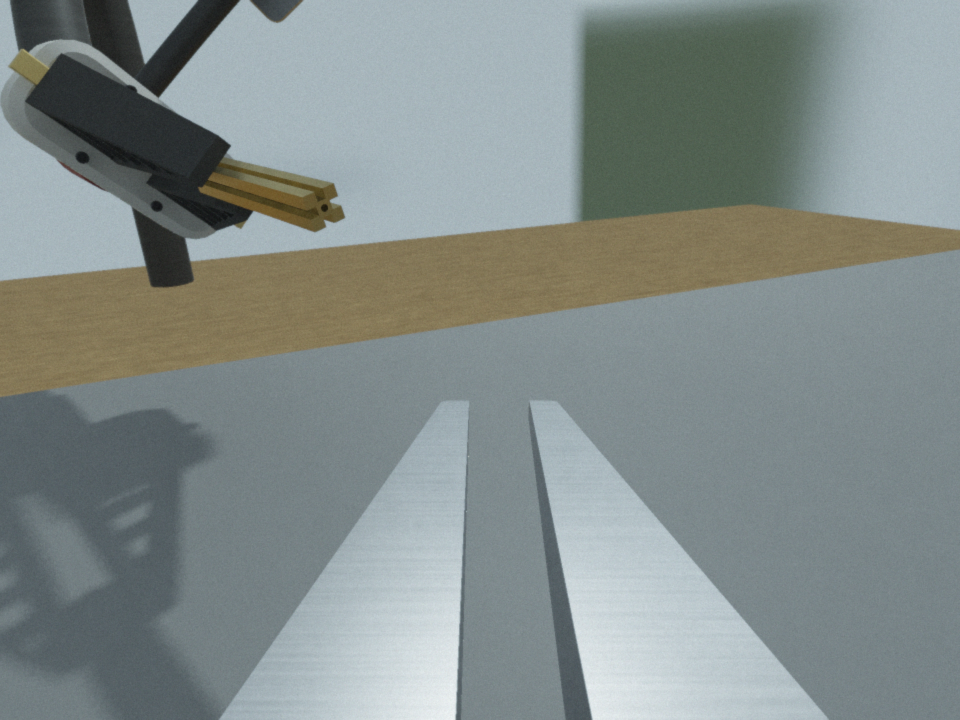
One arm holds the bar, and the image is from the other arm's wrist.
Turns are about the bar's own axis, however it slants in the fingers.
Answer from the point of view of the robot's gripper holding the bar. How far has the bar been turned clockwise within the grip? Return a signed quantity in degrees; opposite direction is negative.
-31

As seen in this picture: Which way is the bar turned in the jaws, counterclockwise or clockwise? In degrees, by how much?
31° clockwise

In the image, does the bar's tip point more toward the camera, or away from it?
toward
